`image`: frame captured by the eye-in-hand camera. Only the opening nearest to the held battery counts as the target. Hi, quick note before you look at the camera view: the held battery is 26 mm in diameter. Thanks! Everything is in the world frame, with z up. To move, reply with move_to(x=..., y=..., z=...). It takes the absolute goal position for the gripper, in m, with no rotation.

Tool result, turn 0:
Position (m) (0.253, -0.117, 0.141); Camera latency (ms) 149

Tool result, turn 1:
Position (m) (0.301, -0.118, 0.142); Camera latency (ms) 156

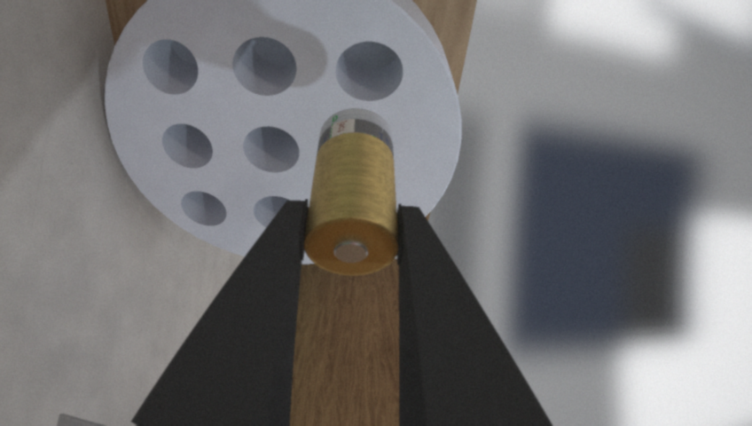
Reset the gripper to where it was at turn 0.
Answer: move_to(x=0.253, y=-0.117, z=0.141)

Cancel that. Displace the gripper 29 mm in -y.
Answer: move_to(x=0.301, y=-0.147, z=0.142)
